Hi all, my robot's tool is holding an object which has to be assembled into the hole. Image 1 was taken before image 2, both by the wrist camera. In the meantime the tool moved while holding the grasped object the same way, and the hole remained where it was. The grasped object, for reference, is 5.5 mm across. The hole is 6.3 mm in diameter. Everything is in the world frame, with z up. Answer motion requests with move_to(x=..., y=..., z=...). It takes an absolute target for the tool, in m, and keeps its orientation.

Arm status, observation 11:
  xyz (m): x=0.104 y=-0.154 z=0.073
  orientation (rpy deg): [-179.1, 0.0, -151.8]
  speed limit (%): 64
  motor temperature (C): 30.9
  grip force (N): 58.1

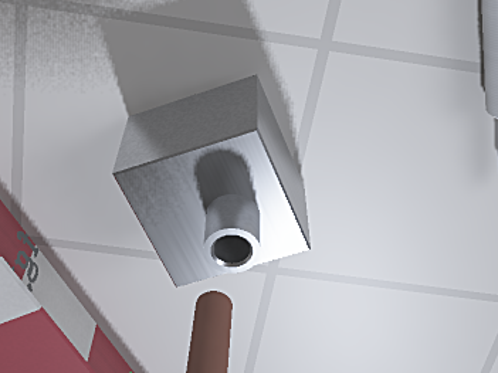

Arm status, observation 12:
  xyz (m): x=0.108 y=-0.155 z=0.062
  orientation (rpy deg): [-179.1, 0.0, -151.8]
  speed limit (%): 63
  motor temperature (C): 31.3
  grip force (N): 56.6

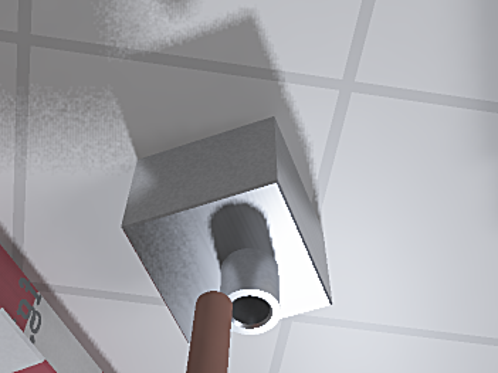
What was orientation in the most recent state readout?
[-179.1, 0.0, -151.8]
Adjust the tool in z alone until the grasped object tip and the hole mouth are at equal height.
move_to(x=0.108, y=-0.155, z=0.058)
